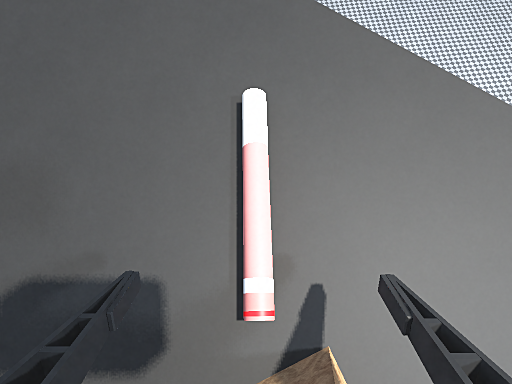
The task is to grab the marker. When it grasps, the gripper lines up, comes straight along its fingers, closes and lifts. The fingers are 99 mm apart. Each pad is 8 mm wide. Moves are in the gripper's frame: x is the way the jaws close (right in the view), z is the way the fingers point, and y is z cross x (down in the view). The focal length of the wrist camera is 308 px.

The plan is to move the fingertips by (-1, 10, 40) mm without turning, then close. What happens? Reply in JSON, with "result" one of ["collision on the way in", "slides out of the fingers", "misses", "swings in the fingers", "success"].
{"result": "success"}
